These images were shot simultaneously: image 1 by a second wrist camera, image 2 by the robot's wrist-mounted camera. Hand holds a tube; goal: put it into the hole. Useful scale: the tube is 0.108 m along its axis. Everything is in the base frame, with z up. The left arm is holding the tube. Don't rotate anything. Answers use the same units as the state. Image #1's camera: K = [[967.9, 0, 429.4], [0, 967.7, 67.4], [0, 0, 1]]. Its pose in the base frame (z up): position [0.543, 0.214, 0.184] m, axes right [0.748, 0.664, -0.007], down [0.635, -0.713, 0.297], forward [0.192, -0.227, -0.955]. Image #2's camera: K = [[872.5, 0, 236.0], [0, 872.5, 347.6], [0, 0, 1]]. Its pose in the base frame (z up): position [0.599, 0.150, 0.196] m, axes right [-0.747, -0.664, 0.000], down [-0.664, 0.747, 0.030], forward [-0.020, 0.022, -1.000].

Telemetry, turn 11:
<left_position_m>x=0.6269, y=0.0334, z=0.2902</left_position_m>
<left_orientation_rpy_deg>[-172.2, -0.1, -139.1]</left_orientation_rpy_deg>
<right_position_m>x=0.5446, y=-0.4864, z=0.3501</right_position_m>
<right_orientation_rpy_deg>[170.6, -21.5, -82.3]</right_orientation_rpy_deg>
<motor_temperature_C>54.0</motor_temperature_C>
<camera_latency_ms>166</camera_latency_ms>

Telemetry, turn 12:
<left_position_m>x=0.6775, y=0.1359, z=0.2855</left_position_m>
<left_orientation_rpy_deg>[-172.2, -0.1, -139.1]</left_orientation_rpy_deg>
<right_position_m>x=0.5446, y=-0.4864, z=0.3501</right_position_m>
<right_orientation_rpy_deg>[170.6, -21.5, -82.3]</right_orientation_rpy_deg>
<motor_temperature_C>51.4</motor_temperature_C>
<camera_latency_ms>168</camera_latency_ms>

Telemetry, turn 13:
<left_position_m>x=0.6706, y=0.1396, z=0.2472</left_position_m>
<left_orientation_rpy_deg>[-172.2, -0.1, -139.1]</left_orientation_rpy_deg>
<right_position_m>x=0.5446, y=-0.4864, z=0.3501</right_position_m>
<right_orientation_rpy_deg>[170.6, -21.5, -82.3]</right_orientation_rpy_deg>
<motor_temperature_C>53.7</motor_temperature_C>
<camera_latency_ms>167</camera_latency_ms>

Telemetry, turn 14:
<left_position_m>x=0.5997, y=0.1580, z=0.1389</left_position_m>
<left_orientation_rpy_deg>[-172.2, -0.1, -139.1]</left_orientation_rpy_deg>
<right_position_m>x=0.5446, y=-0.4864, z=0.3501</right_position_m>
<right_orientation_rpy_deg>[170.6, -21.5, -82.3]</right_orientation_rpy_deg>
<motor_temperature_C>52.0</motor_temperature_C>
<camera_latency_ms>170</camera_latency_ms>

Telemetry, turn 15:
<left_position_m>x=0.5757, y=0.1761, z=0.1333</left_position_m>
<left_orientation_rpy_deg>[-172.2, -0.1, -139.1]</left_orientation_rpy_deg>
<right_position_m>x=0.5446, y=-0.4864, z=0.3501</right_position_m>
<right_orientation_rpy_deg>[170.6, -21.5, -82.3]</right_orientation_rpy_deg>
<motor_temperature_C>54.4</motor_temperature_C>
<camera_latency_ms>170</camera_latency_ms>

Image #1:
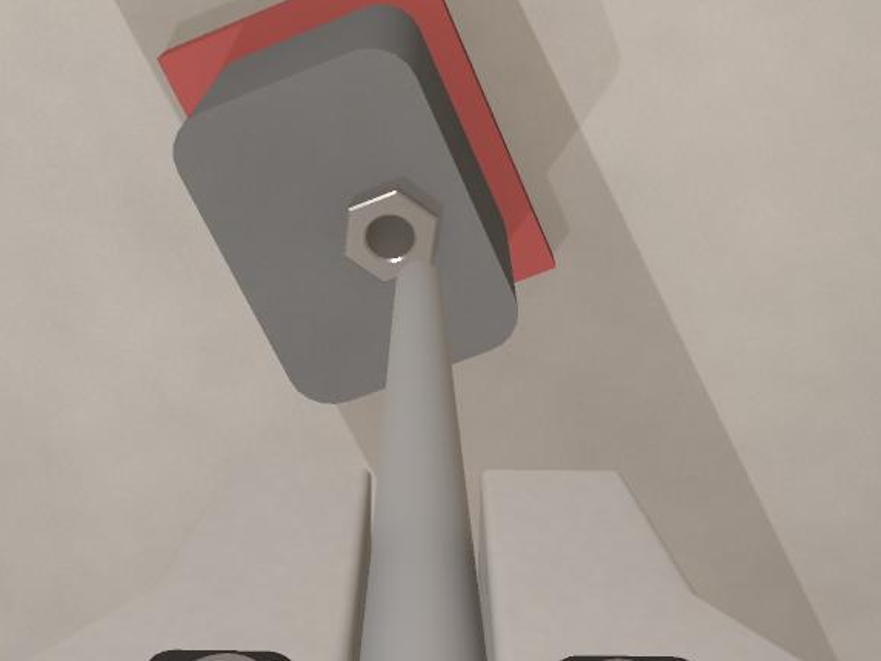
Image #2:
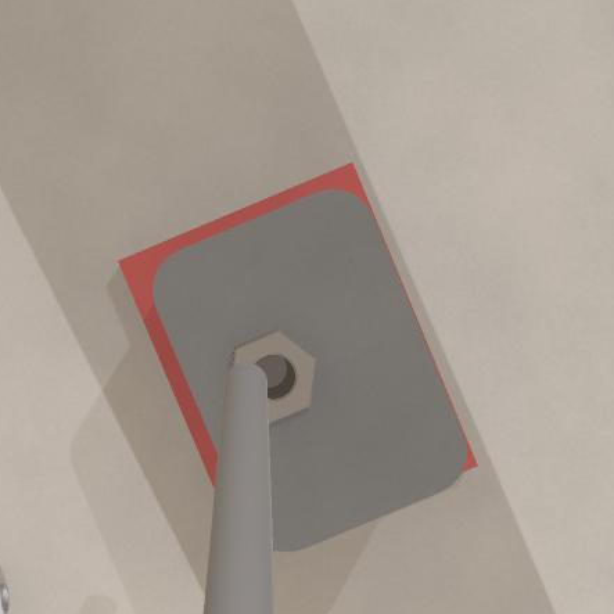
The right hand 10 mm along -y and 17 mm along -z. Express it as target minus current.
x=0.0000, y=-0.0100, z=-0.0170
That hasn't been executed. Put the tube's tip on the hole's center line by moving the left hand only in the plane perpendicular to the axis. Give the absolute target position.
x=0.5719, y=0.1728, z=0.1333
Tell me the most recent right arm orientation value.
[170.6, -21.5, -82.3]
